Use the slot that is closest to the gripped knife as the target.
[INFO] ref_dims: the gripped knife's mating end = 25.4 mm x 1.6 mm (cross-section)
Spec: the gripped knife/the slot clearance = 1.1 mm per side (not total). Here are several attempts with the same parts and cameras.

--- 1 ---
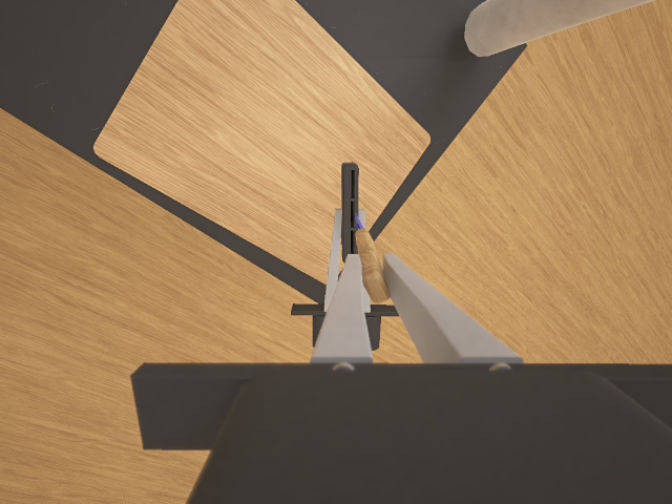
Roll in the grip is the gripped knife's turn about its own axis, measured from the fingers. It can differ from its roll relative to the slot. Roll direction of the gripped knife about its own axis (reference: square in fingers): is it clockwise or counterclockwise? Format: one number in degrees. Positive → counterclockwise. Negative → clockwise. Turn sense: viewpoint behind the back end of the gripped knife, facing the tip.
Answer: 27
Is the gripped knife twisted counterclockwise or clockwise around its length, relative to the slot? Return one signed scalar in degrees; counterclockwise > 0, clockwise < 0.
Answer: 27
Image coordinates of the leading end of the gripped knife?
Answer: (361, 223)
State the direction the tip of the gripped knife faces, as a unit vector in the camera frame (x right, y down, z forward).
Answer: [0.02, -0.33, 0.94]

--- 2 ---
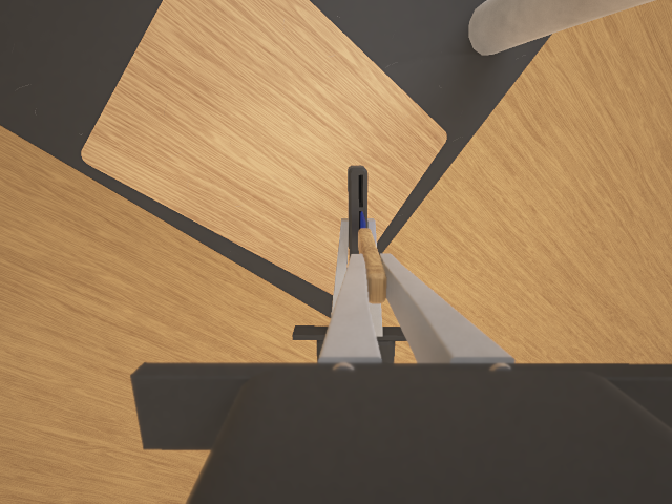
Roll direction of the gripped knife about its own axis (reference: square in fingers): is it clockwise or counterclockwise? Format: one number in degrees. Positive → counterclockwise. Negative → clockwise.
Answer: 0
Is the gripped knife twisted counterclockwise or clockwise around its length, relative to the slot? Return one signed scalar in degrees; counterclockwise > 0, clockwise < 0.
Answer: -1
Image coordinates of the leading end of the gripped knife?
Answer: (361, 223)
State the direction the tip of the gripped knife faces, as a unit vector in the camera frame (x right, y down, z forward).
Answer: [0.02, -0.33, 0.94]

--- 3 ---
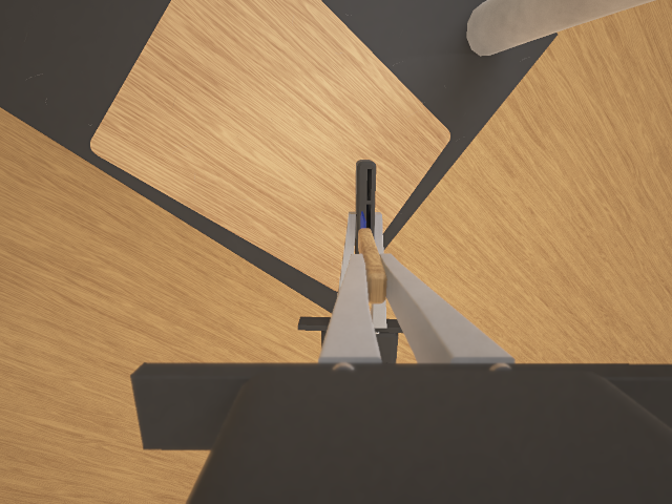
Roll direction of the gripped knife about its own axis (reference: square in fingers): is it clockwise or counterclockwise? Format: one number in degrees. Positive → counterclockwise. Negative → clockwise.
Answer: -1
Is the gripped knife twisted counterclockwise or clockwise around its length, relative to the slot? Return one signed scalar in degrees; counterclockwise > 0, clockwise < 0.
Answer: -1
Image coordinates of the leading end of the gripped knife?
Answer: (361, 223)
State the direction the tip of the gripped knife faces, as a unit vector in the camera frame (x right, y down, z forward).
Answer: [0.02, -0.33, 0.94]

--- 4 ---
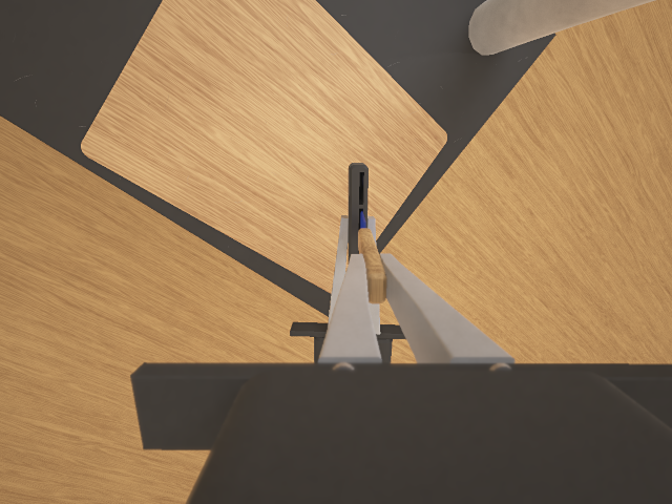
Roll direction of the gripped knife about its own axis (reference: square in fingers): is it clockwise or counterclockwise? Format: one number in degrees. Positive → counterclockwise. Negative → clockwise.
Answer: 0
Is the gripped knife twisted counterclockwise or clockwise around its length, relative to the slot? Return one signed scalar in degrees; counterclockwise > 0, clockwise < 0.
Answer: 0
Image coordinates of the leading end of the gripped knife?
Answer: (361, 223)
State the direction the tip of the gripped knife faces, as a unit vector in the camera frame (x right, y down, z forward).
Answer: [0.02, -0.33, 0.94]

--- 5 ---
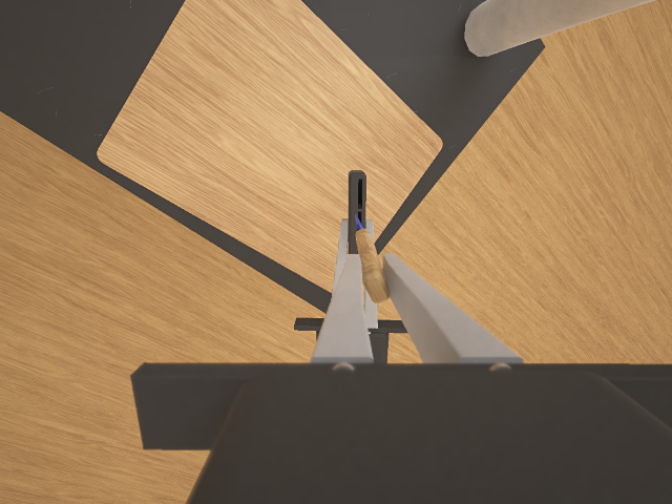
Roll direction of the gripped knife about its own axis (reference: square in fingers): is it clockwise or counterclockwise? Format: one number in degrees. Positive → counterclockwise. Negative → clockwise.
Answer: 26
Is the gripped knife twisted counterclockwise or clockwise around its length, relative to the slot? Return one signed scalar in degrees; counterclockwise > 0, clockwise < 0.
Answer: 26
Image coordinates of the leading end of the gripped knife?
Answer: (361, 224)
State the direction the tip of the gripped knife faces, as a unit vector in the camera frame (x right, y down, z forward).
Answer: [0.02, -0.32, 0.95]

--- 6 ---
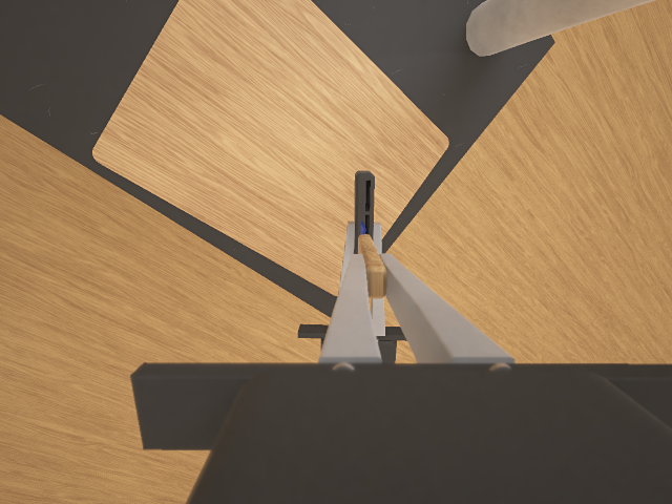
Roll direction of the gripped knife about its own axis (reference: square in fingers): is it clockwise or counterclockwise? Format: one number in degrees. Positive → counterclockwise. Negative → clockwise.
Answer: 0
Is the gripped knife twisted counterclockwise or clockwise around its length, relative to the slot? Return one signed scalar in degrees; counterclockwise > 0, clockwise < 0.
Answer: 0
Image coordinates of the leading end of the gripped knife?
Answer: (361, 234)
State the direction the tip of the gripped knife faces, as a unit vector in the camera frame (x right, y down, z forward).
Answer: [0.02, -0.24, 0.97]

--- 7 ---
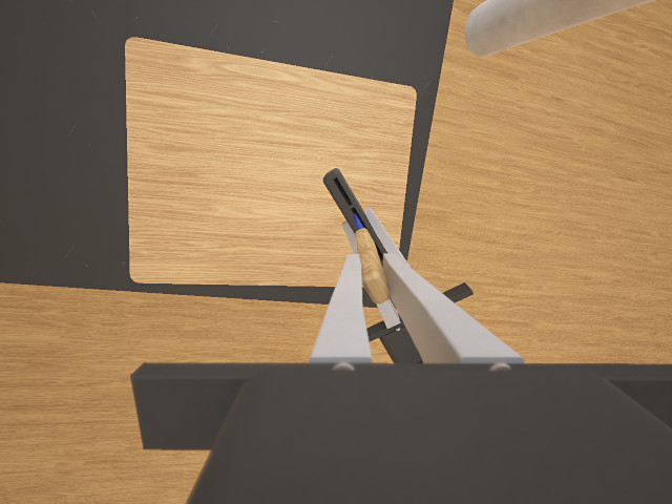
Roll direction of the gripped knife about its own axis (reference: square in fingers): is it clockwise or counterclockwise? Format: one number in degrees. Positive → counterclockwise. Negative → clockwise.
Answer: 31
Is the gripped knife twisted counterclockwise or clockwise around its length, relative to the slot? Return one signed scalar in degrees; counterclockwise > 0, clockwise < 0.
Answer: 0
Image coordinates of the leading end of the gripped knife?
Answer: (361, 223)
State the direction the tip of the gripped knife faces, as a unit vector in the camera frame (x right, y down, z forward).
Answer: [0.02, -0.33, 0.94]
